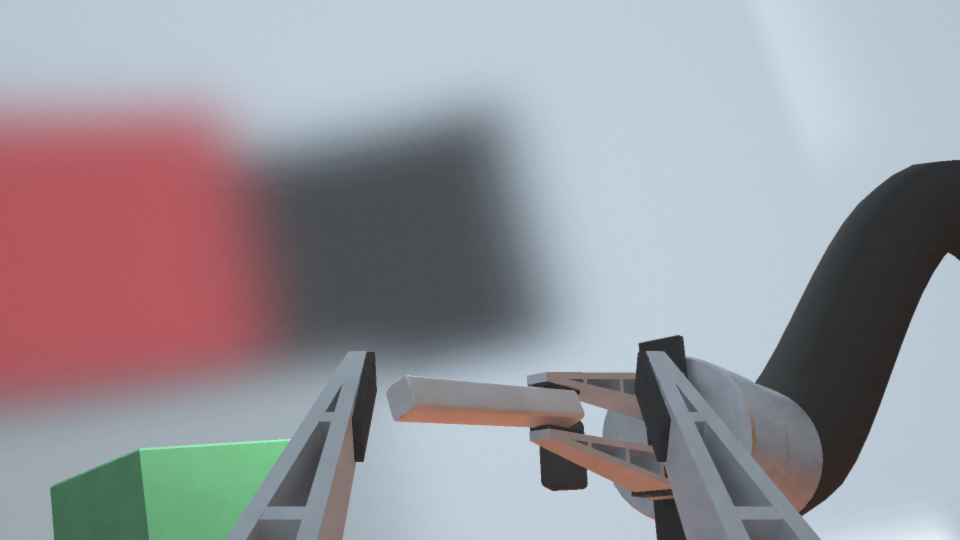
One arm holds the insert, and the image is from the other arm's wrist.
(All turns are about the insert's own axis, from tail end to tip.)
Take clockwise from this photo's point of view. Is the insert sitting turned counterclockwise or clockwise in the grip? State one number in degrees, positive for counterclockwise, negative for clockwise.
19
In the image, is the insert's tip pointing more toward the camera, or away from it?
Toward
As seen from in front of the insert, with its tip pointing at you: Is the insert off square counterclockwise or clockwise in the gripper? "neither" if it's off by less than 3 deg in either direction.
Counterclockwise
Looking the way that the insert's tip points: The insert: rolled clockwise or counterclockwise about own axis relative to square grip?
Clockwise
